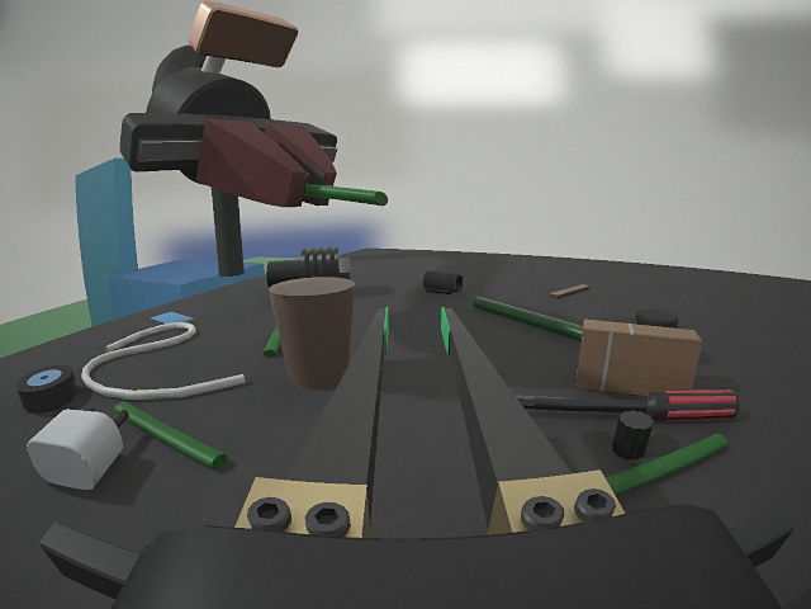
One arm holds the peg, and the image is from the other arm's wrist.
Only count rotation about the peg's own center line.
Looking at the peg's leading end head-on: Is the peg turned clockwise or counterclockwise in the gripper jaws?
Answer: Clockwise

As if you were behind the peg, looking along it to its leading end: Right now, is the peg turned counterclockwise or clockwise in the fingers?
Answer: Counterclockwise

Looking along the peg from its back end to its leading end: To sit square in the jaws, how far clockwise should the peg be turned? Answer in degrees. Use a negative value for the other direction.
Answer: +17.4
